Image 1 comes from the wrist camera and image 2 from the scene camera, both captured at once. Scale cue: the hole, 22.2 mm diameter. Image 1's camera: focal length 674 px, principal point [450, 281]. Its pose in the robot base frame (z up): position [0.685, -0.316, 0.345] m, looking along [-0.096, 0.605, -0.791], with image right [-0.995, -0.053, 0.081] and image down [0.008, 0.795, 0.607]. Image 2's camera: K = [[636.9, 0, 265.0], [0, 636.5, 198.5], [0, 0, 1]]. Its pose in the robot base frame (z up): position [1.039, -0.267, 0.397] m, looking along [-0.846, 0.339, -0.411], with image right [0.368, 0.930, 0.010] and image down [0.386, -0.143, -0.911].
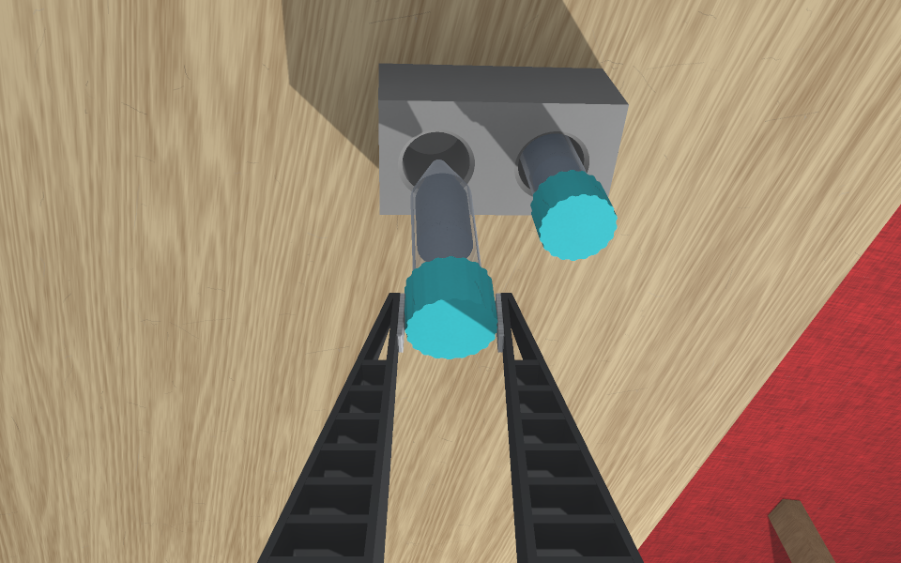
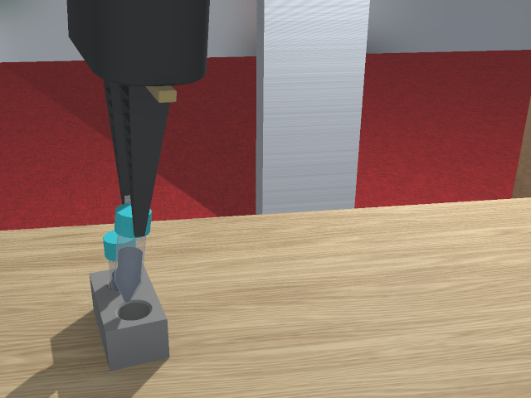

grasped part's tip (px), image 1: [438, 165]
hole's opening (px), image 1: [436, 165]
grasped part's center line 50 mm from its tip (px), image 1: [447, 279]
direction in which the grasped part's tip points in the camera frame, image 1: [-0.06, -0.71, 0.70]
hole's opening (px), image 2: [133, 309]
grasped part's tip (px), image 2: [126, 301]
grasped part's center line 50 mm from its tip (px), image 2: [131, 235]
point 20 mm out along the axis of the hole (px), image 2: [131, 284]
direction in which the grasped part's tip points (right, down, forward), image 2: [-0.14, 0.92, 0.37]
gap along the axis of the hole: 7.6 mm
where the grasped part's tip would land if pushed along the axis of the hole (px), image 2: [127, 311]
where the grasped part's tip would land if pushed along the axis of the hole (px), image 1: [436, 154]

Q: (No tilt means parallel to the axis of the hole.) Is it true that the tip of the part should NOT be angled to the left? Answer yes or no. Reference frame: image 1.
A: no

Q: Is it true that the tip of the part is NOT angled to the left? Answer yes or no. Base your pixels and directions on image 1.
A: yes

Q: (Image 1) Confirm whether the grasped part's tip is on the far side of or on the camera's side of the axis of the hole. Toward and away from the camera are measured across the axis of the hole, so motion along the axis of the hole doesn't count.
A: camera's side

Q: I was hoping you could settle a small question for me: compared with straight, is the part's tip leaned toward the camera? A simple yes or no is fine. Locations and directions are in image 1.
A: Yes

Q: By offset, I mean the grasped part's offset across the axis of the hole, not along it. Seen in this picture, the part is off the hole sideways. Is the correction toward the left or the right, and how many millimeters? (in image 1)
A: Toward the left, 0.6 mm

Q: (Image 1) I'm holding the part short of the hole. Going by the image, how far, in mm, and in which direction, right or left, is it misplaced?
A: 0.6 mm, right

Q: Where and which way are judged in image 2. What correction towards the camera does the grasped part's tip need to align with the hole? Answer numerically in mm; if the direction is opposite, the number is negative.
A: -0.6
